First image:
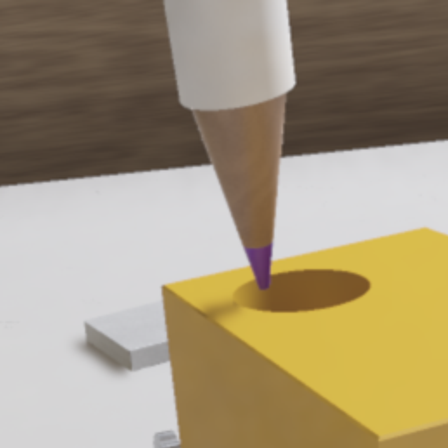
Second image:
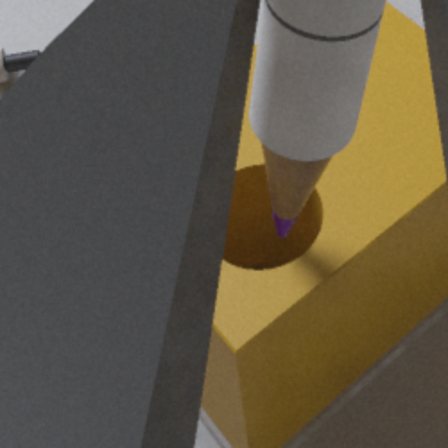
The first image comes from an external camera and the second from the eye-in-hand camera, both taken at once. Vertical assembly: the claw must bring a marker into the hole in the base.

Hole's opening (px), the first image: (300, 289)
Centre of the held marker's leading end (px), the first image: (263, 287)
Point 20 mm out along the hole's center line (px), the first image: (293, 179)
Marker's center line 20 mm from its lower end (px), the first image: (249, 181)
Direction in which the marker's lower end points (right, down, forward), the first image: [0.19, 0.84, 0.51]
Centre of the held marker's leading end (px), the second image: (281, 233)
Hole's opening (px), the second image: (262, 214)
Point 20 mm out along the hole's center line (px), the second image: (256, 151)
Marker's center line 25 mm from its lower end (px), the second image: (296, 153)
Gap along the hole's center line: 1.8 mm
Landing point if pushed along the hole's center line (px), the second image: (282, 238)
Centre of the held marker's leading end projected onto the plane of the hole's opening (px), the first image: (264, 297)

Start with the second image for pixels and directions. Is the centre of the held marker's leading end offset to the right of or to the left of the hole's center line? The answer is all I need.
Right

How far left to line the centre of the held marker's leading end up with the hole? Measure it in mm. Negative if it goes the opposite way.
3.6

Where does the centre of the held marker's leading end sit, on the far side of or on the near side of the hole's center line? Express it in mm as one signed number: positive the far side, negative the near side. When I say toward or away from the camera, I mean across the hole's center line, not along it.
-5.9

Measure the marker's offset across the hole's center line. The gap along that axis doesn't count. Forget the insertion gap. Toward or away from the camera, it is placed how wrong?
Too much toward the camera

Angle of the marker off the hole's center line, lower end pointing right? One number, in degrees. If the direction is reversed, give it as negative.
-8

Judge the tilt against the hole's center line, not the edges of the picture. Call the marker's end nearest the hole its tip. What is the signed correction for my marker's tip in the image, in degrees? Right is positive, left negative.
8°

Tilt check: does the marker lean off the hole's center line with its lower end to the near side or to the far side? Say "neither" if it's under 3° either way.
neither

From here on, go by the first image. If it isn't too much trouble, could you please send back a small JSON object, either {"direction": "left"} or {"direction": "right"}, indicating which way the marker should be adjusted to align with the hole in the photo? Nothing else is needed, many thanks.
{"direction": "right"}

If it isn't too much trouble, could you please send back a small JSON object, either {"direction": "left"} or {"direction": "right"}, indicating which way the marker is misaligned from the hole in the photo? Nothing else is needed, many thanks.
{"direction": "left"}
